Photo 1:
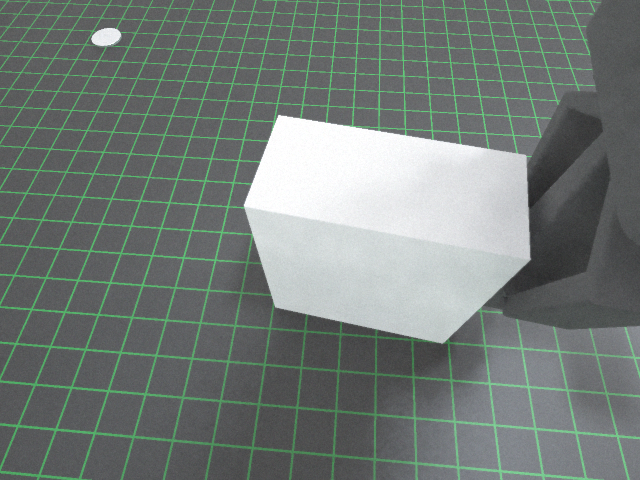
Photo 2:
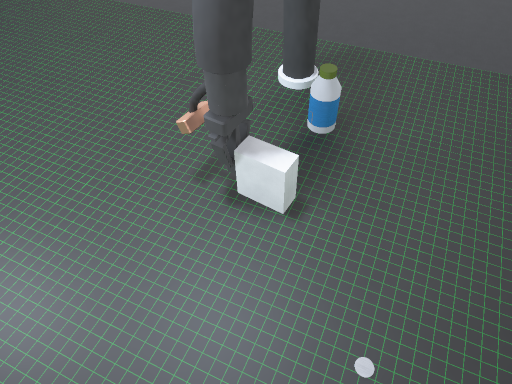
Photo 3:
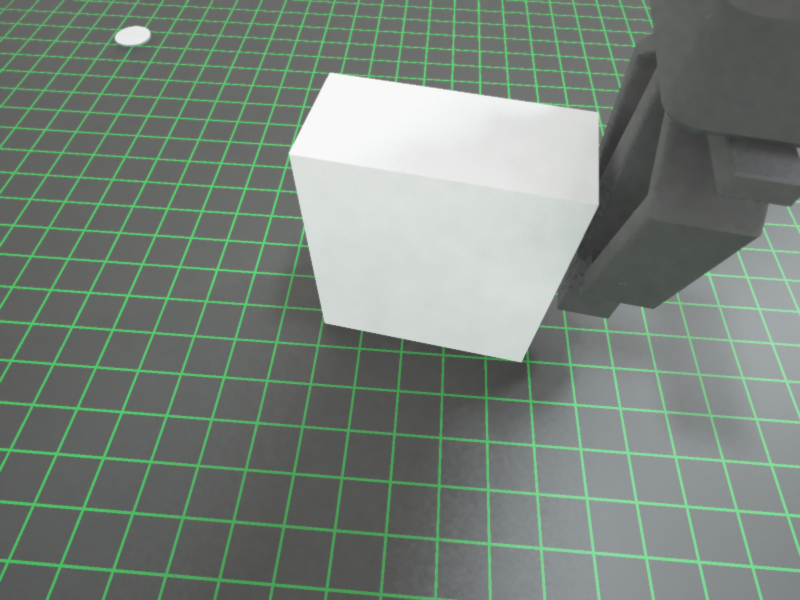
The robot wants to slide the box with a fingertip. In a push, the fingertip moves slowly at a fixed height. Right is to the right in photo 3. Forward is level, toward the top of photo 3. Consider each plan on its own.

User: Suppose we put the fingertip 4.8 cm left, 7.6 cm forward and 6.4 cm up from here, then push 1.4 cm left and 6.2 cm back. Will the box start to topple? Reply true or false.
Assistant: true

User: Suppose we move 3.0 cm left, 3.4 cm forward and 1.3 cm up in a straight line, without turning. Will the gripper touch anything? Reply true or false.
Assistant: true

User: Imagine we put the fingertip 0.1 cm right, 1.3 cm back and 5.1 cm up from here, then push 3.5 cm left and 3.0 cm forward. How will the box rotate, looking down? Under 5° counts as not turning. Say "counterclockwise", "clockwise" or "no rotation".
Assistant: counterclockwise
